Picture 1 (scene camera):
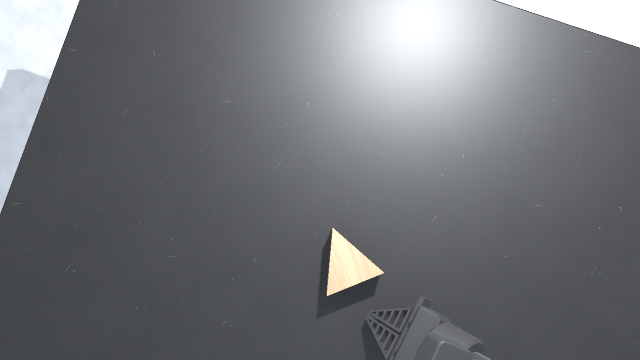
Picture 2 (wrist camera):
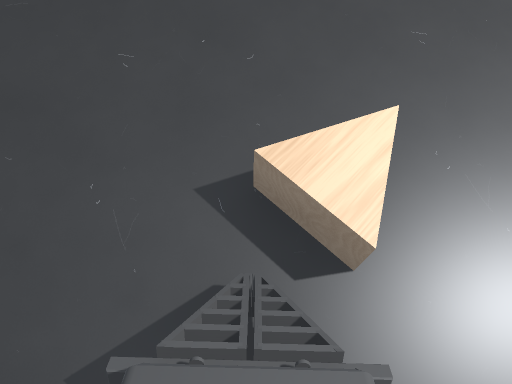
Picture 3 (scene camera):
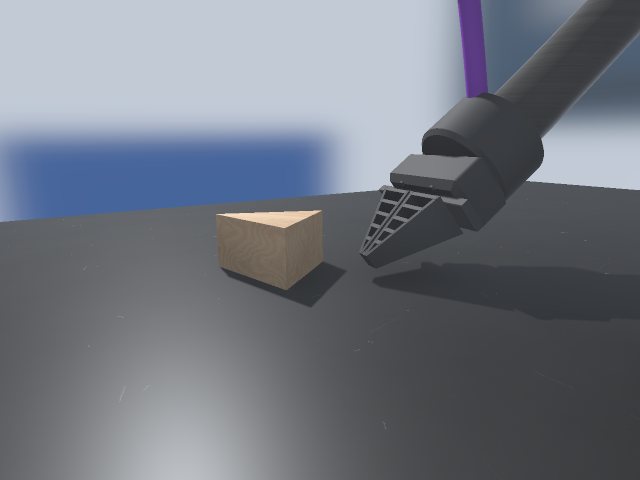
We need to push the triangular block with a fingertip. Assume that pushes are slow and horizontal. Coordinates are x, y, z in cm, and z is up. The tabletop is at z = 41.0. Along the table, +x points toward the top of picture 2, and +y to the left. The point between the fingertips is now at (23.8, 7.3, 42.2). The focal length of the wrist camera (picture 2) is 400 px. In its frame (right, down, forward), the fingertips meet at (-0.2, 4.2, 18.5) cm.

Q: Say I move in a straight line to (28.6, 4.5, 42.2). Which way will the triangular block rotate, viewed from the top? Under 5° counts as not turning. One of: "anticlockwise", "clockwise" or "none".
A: clockwise

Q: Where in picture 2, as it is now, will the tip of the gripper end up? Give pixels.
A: (307, 189)

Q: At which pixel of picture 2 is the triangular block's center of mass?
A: (334, 182)
